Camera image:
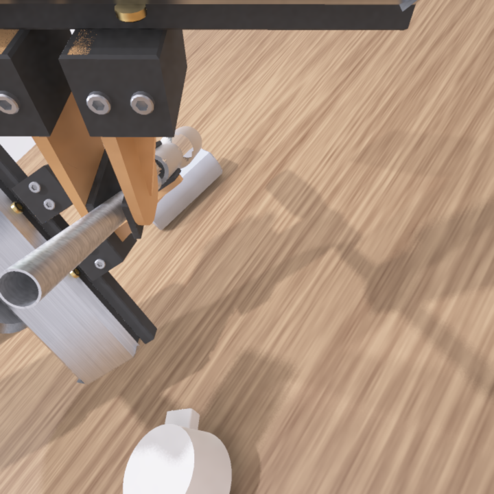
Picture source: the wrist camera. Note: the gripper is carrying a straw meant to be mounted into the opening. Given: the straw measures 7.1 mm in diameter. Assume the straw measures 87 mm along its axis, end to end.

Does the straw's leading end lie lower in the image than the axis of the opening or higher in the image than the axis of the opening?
lower
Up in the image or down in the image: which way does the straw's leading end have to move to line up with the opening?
up
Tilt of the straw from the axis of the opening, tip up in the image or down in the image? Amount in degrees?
1° down
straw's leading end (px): (152, 181)
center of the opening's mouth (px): (152, 170)
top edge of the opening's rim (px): (151, 158)
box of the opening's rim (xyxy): [140, 158, 164, 182]
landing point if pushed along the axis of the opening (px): (152, 181)
